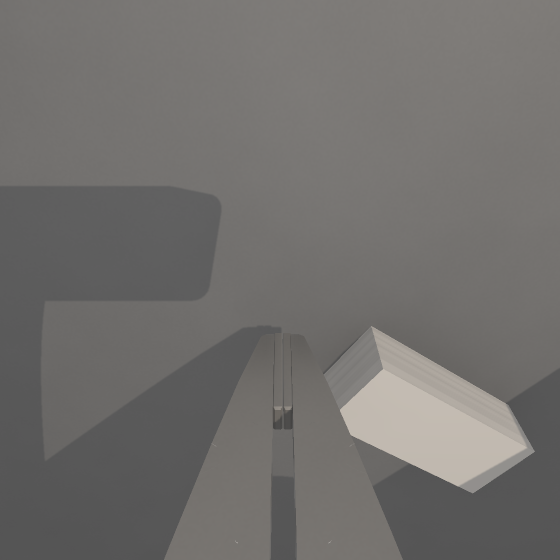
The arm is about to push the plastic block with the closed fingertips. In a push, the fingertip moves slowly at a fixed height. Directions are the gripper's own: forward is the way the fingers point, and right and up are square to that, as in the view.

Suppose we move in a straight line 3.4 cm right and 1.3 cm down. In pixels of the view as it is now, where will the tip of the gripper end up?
(399, 377)

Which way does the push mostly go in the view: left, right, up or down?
right

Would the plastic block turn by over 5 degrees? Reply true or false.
true
